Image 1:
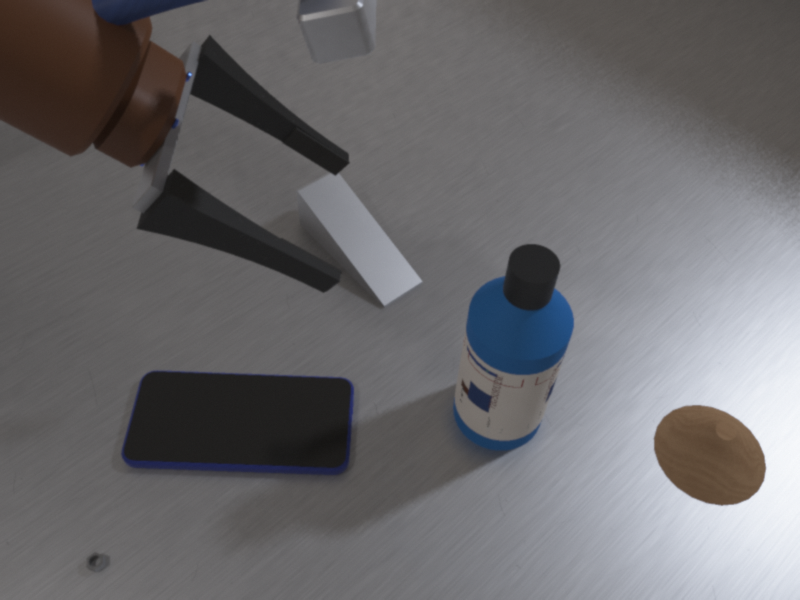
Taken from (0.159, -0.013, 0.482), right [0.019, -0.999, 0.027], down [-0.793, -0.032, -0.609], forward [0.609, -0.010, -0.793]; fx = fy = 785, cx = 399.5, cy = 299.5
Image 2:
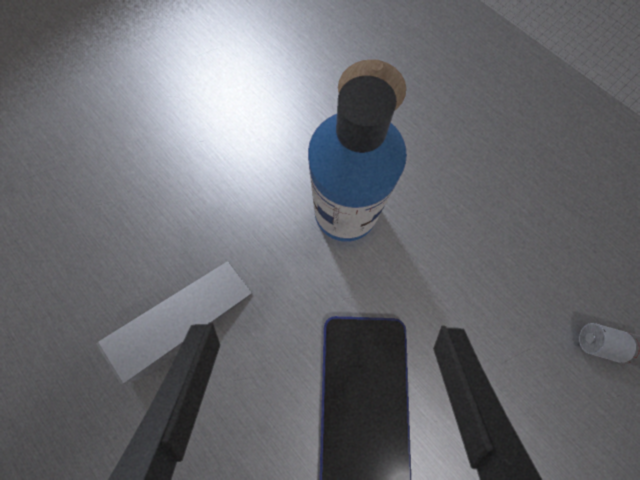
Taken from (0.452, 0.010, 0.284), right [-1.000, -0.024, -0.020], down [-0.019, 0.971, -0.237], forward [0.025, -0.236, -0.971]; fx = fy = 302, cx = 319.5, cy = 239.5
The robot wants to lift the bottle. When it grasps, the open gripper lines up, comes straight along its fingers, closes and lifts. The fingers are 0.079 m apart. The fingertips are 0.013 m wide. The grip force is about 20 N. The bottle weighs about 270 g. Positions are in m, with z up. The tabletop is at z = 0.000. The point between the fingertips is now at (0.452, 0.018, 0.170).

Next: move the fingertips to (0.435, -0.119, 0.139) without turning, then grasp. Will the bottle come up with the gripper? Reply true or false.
true

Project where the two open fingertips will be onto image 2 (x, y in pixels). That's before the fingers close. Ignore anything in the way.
(291, 80) and (431, 79)

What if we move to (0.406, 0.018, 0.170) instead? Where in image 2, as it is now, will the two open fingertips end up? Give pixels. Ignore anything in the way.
(345, 337) and (568, 340)

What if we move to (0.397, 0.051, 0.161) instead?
(366, 431) and (589, 436)
